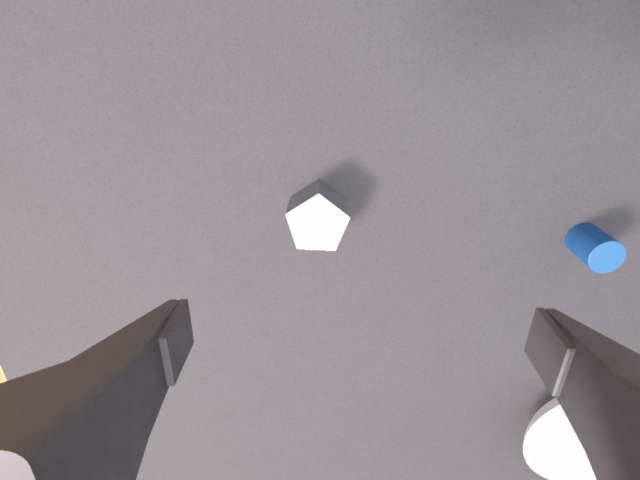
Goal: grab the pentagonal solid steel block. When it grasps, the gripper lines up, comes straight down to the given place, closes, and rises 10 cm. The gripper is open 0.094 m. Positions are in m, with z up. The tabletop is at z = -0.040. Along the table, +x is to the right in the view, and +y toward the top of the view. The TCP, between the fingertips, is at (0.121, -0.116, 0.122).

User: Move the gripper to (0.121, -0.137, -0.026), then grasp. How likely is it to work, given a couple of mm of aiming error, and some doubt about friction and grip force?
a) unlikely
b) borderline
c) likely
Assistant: c
